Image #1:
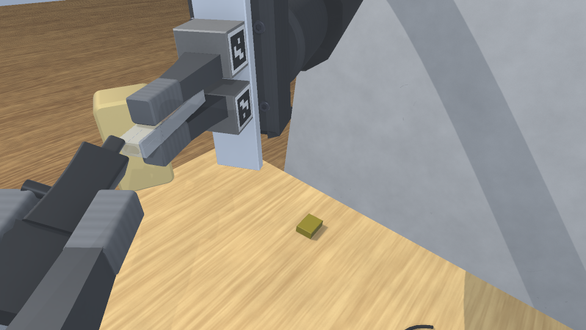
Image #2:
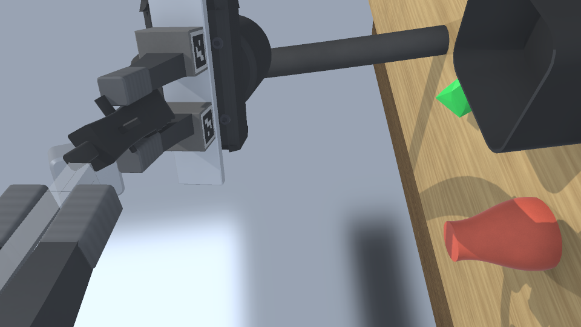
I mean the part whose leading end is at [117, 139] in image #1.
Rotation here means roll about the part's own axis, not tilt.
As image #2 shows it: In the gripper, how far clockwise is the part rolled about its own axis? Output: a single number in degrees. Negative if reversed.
-26.4
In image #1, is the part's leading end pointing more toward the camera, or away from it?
away
